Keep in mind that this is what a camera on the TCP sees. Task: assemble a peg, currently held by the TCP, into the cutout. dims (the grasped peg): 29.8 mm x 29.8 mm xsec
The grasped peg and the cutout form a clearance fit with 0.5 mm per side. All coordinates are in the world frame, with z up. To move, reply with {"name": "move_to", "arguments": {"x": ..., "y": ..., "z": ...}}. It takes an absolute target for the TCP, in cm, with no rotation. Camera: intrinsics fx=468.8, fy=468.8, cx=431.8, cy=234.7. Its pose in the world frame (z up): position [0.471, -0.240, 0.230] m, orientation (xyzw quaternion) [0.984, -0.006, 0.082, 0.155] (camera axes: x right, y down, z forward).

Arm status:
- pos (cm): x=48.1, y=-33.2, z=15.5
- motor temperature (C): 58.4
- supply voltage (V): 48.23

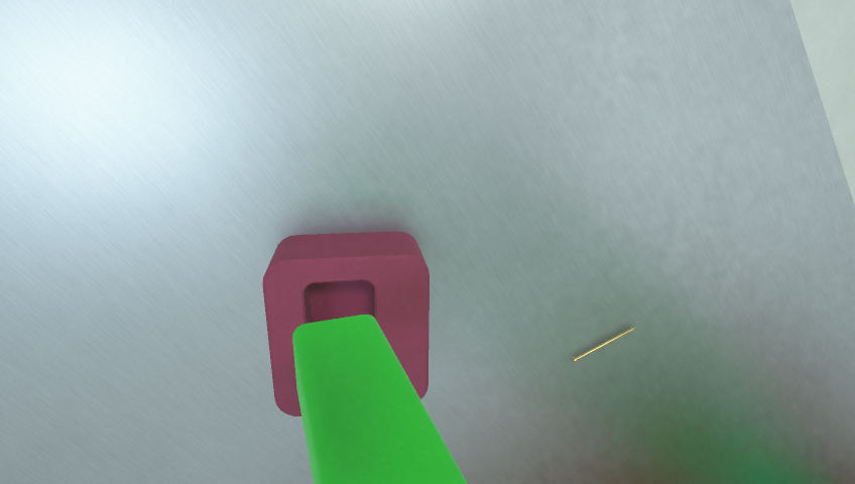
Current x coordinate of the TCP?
48.1
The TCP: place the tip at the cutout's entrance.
{"name": "move_to", "arguments": {"x": 48.1, "y": -33.7, "z": 11.2}}
